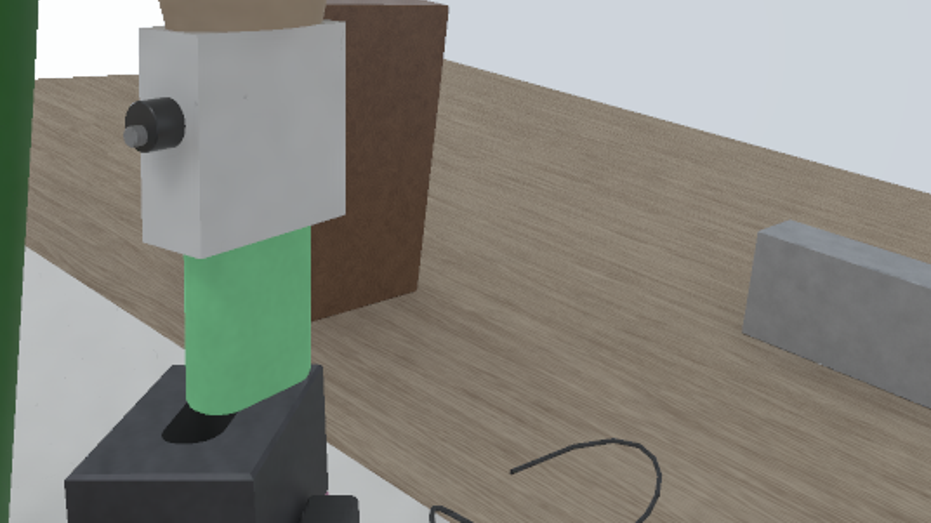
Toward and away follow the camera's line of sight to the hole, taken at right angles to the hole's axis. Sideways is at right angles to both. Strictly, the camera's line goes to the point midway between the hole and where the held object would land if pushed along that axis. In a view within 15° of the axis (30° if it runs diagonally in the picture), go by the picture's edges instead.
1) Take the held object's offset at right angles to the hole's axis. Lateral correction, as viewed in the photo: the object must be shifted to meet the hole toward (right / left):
Left

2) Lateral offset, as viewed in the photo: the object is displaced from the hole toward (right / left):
Right

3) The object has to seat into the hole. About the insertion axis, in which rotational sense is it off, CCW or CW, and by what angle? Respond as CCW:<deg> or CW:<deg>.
CW:31

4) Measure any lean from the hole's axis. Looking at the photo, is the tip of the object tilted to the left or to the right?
To the left.

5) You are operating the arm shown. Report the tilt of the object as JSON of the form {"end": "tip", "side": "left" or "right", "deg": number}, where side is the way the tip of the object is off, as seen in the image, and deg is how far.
{"end": "tip", "side": "left", "deg": 2}

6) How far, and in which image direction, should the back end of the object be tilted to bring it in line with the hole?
2° to the left

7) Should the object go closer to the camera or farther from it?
Farther

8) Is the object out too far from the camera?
No
